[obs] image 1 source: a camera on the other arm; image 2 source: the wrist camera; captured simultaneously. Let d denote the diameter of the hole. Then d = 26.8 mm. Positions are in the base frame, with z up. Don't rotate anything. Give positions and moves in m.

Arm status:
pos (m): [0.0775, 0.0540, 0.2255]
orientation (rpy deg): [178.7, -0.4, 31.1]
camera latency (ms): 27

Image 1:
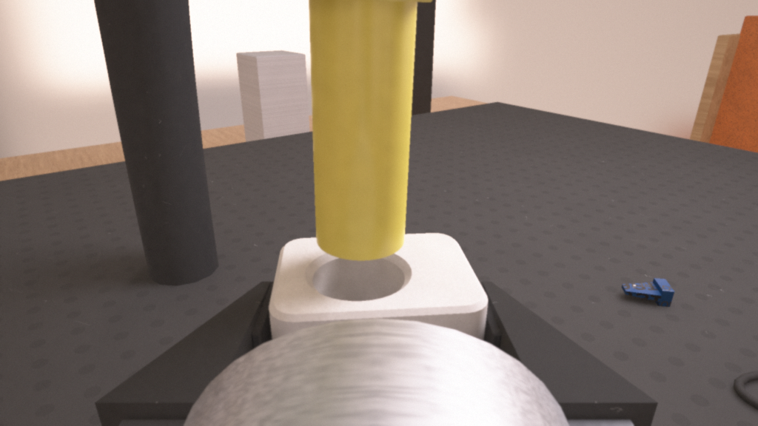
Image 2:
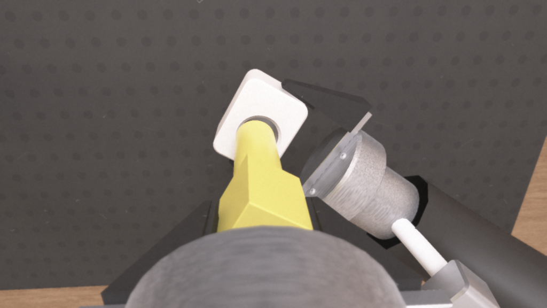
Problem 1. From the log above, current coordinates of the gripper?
[0.0775, 0.0540, 0.2255]
